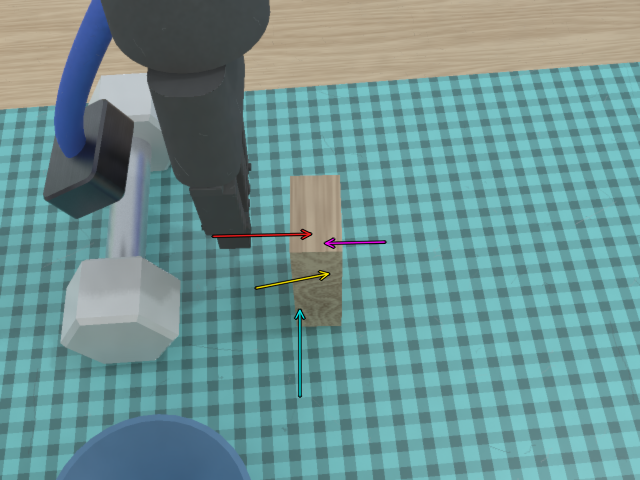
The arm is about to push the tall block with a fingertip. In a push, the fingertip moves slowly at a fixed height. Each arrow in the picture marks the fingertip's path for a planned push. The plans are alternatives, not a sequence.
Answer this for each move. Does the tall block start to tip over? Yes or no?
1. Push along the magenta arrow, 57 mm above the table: Yes
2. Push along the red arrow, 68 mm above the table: Yes
